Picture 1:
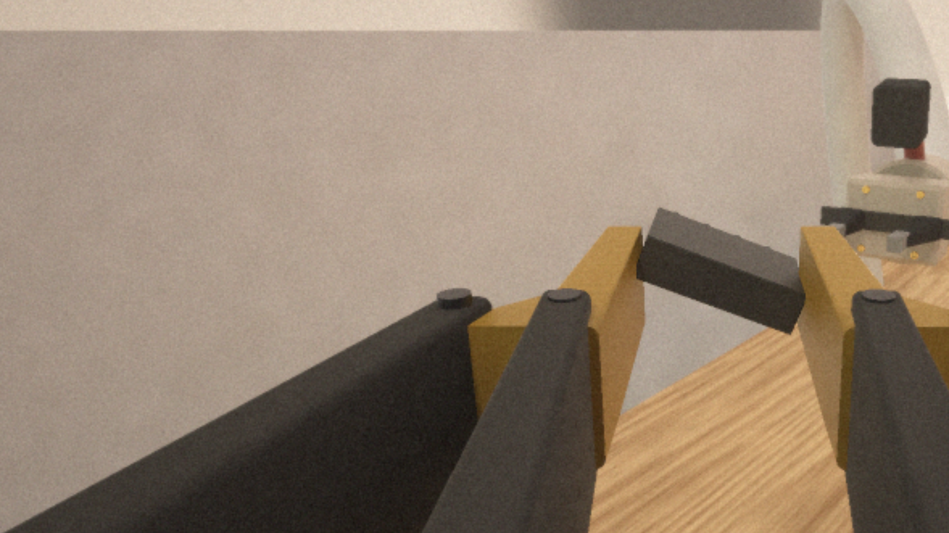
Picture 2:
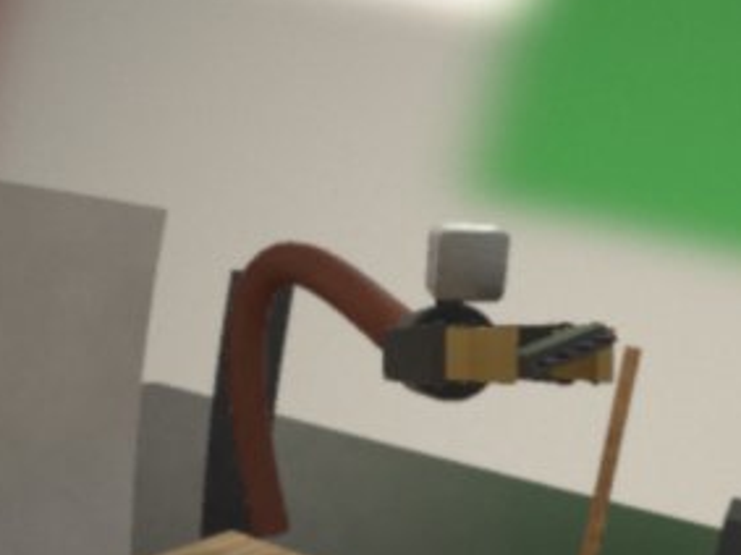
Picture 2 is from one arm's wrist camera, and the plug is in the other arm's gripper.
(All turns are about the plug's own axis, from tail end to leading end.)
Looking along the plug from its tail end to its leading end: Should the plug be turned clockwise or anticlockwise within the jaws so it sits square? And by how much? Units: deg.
anticlockwise, 21°
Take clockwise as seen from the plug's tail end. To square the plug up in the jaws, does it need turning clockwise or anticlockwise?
anticlockwise
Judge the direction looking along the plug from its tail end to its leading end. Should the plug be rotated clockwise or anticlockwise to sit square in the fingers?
anticlockwise
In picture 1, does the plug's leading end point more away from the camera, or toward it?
away
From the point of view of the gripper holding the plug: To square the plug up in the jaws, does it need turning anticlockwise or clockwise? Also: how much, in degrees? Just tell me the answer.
anticlockwise, 21°
